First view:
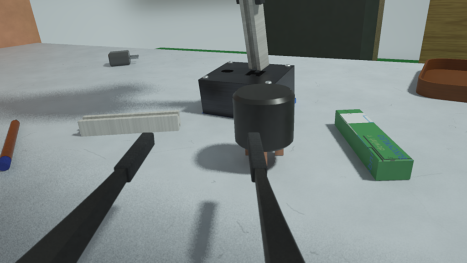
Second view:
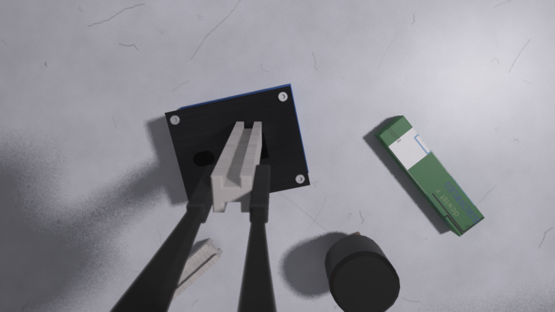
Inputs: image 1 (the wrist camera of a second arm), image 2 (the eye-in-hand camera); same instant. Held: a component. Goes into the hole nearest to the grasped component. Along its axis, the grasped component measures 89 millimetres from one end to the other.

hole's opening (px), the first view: [255, 73]
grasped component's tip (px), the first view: [259, 67]
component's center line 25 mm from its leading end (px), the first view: [256, 43]
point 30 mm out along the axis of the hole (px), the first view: [253, 42]
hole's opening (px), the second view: [253, 148]
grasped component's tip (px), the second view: [249, 133]
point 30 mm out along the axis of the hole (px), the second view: [248, 157]
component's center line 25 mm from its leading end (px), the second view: [246, 145]
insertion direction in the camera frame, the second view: [0.02, -0.19, 0.98]
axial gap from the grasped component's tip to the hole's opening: 3 mm
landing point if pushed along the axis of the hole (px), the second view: [250, 132]
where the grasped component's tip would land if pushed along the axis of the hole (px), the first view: [259, 70]

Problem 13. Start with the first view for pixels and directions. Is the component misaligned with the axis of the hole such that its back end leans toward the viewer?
yes

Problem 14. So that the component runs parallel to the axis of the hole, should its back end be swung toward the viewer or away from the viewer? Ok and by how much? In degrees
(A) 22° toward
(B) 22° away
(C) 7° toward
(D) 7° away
D

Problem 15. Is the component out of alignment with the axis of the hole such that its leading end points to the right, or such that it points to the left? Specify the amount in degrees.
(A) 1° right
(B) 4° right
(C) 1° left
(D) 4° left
B

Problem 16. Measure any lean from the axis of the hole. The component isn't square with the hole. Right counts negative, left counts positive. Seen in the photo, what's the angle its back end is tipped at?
4°

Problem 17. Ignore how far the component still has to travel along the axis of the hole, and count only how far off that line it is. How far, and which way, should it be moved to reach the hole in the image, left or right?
4 mm left

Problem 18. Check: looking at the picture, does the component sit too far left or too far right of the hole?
Too far right

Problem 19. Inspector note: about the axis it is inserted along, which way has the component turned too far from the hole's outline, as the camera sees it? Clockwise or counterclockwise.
clockwise

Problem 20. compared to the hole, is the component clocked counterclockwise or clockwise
clockwise

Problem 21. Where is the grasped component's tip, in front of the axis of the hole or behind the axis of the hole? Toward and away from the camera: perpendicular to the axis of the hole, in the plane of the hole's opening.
behind

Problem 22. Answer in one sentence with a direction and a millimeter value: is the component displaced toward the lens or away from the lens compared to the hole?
It is displaced 9 mm away from the lens.
